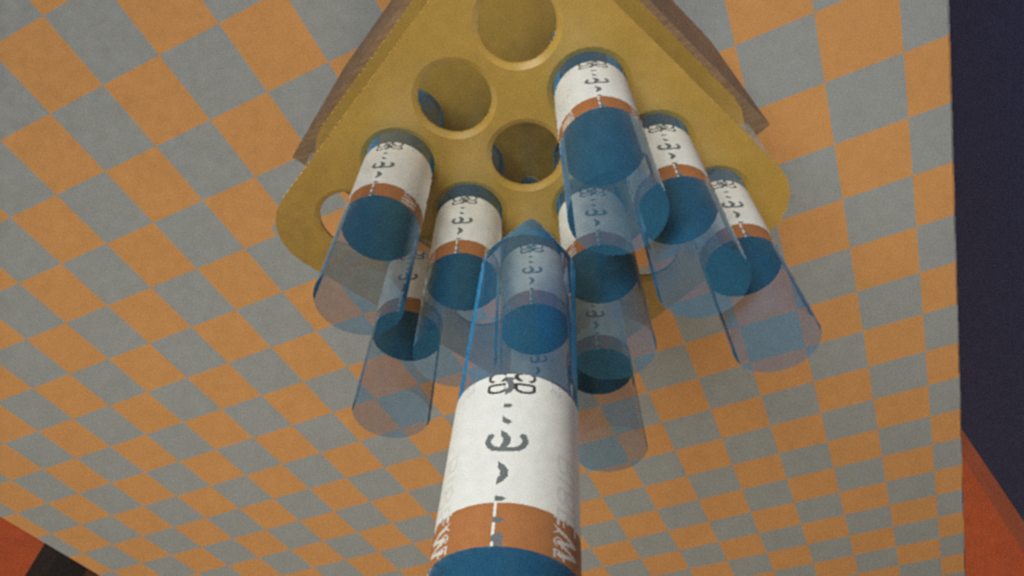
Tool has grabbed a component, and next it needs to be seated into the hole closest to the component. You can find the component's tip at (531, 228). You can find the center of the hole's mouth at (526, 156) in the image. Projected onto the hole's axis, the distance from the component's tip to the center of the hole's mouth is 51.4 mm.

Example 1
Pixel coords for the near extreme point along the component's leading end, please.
(531, 219)

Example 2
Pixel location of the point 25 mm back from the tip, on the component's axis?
(526, 286)

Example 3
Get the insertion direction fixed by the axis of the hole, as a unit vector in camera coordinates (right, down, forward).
[0.01, -0.63, 0.78]

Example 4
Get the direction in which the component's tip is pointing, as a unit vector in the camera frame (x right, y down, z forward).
[0.06, -0.61, 0.79]

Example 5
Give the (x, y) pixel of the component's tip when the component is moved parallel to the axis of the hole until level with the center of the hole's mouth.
(528, 140)

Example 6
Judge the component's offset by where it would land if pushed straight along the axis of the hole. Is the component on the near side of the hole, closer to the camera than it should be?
Yes

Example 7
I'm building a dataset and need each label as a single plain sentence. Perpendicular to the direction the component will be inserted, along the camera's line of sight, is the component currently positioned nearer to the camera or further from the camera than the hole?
It is positioned nearer to the camera.

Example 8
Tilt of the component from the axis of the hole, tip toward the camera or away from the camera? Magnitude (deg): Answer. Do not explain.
1° away

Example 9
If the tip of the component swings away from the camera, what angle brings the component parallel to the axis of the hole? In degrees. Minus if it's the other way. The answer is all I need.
-1

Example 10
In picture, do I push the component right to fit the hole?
No

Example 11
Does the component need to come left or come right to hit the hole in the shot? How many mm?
Left, 1 mm
